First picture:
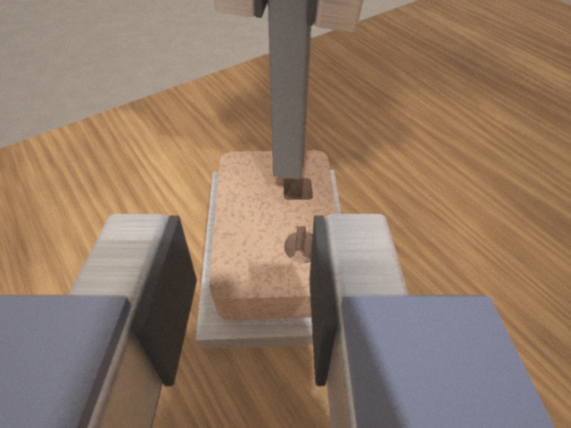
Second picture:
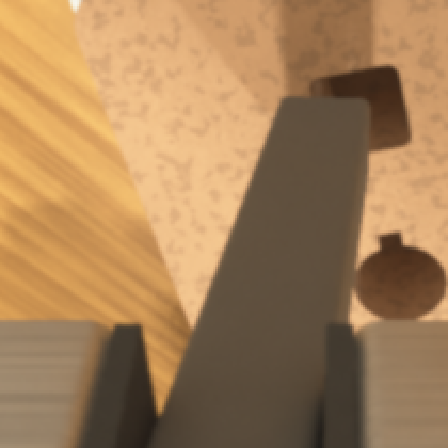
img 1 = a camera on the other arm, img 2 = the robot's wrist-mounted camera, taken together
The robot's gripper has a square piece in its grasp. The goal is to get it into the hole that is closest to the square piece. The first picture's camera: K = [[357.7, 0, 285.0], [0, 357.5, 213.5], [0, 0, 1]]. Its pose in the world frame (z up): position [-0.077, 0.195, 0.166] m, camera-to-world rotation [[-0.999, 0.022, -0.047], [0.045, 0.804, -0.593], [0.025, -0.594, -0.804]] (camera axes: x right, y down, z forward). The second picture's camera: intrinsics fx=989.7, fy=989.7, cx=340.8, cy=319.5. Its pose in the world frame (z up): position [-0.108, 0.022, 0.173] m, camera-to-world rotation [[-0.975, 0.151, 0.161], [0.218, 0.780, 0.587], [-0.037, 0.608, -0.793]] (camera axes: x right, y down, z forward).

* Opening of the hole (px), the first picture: (297, 188)
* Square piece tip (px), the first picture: (288, 168)
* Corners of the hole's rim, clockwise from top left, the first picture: (282, 178), (310, 177), (313, 199), (284, 200)
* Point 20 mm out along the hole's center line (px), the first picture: (300, 158)
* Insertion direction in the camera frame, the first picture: [-0.02, 0.59, 0.80]
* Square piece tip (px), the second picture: (324, 140)
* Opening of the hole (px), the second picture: (361, 113)
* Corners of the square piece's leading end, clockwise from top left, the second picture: (278, 95), (370, 98), (368, 184), (280, 180)
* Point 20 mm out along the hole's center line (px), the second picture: (358, 179)
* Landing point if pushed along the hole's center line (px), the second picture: (328, 105)
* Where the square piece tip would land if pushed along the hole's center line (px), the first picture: (287, 185)
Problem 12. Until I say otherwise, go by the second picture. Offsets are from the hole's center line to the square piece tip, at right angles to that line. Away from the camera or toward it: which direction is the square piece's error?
Toward the camera.
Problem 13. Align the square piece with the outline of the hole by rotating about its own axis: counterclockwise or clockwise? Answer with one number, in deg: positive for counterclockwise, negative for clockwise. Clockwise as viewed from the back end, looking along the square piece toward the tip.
13
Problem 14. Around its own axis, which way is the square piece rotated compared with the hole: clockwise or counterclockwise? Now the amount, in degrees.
13° clockwise
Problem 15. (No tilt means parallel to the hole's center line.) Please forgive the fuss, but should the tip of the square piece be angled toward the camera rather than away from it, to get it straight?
Yes
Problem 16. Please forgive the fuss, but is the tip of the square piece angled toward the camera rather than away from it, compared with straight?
No
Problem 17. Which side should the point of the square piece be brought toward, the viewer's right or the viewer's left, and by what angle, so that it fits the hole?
The viewer's left, 3°
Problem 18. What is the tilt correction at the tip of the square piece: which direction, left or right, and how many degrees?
Left, 3°
